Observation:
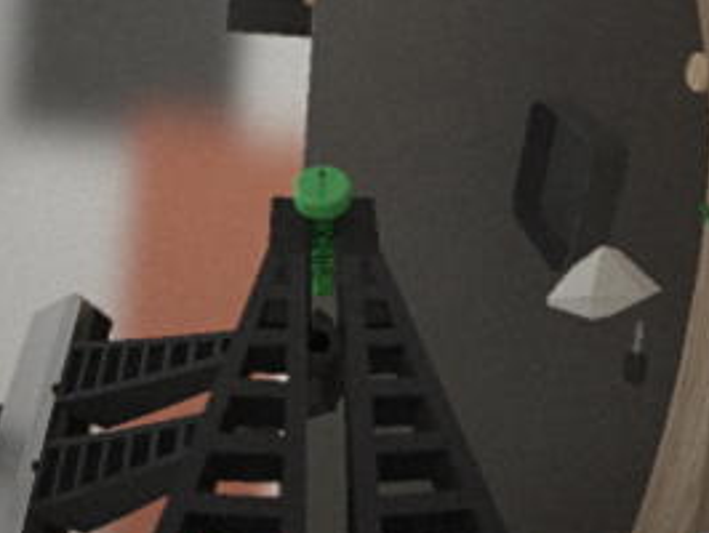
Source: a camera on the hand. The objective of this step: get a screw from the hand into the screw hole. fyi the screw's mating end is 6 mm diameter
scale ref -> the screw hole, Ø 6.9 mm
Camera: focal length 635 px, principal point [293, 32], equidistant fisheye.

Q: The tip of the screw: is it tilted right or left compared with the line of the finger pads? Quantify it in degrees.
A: Right, 2°
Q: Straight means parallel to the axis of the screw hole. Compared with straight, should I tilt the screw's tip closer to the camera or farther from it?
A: Closer to the camera.
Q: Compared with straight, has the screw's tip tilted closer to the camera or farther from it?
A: Farther from the camera.
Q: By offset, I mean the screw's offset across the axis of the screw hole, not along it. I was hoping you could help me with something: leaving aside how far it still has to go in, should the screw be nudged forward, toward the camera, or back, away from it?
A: forward
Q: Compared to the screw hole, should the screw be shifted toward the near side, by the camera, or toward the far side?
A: Toward the near side, 2.7 mm.
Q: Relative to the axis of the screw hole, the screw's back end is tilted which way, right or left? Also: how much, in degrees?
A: Left, 2°
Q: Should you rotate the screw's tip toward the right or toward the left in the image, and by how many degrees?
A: Toward the left, 2°
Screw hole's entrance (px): [319, 341]
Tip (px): [322, 288]
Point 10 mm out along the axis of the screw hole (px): [320, 321]
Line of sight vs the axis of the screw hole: 32°
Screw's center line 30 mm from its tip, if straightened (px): [327, 202]
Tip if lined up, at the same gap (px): [322, 297]
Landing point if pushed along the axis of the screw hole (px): [319, 333]
